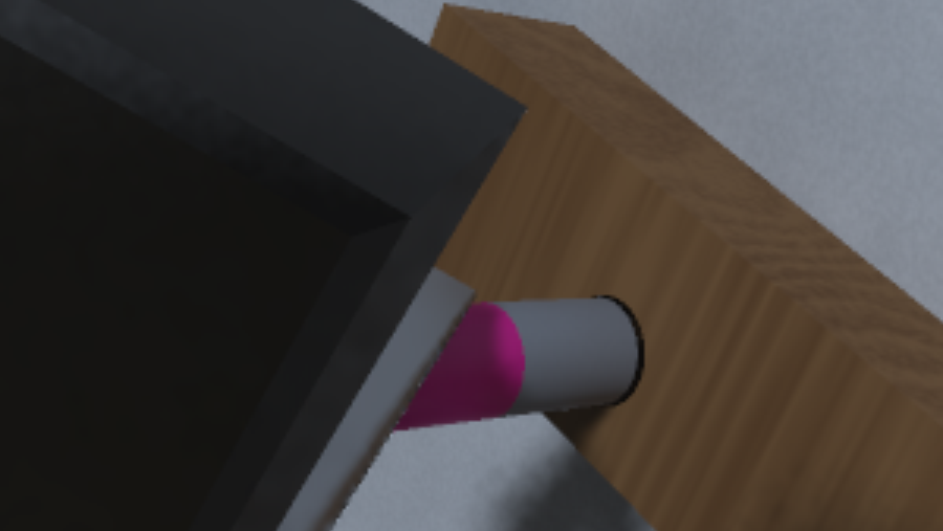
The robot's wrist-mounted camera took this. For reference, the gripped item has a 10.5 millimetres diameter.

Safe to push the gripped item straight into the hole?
Yes. It's lined up and straight, so slide it straight in.
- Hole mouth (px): (604, 351)
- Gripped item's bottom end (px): (603, 350)
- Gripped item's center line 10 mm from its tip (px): (516, 358)
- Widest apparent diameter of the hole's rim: 112 px
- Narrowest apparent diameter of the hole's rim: 78 px
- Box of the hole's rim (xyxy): [566, 295, 644, 407]
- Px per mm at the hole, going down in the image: 10.2
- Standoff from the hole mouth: 0.0002 m
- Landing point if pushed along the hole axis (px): (604, 350)
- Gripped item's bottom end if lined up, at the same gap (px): (603, 351)
